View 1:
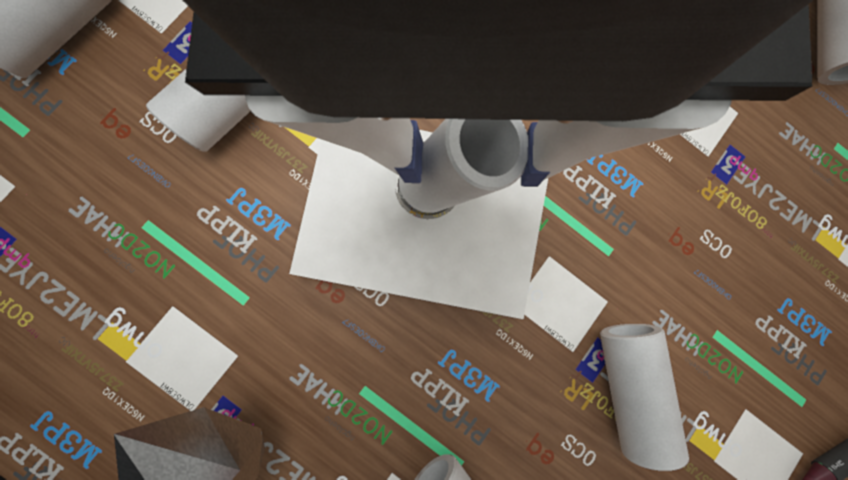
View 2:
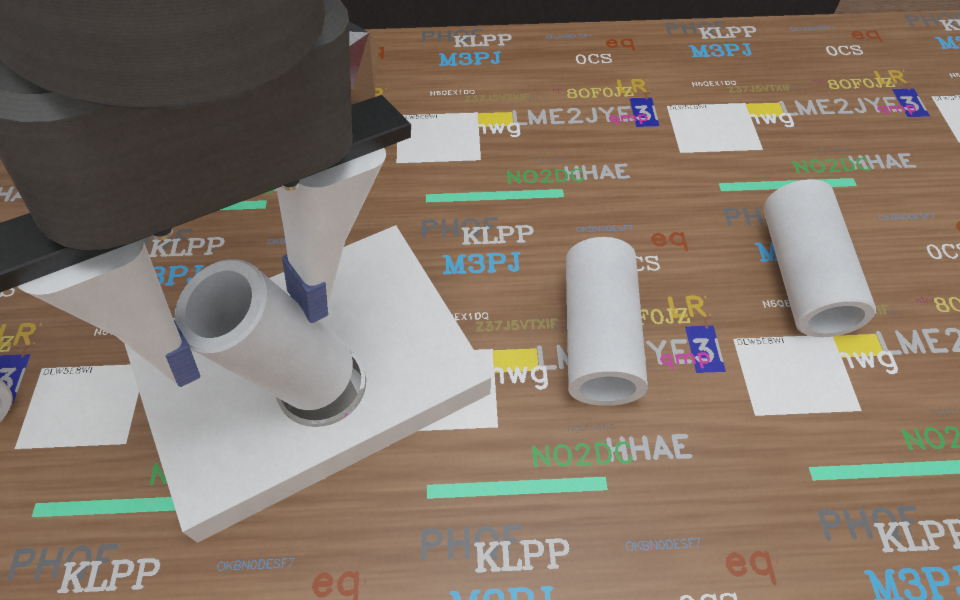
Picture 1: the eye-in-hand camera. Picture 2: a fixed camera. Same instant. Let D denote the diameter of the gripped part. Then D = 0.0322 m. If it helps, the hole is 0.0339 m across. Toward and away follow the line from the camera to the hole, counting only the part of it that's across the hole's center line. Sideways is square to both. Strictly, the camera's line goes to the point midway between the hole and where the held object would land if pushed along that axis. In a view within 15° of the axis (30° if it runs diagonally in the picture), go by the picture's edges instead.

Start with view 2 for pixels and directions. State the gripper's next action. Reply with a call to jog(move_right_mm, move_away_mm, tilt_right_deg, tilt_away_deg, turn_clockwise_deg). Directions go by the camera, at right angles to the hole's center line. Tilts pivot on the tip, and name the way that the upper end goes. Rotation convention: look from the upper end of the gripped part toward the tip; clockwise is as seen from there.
jog(0.0, -0.5, 16, 1, 0)
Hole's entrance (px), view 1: (428, 185)
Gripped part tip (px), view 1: (428, 182)
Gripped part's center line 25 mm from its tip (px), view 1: (445, 171)
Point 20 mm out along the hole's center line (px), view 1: (429, 175)
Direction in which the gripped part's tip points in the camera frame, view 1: [-0.34, 0.03, 0.94]
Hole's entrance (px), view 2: (320, 382)
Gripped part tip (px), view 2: (315, 370)
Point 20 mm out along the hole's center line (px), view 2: (309, 358)
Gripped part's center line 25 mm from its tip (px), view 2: (284, 349)
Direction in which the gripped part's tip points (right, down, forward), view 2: [0.23, 0.40, 0.89]
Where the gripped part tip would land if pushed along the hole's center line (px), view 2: (319, 381)
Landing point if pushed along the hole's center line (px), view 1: (428, 186)
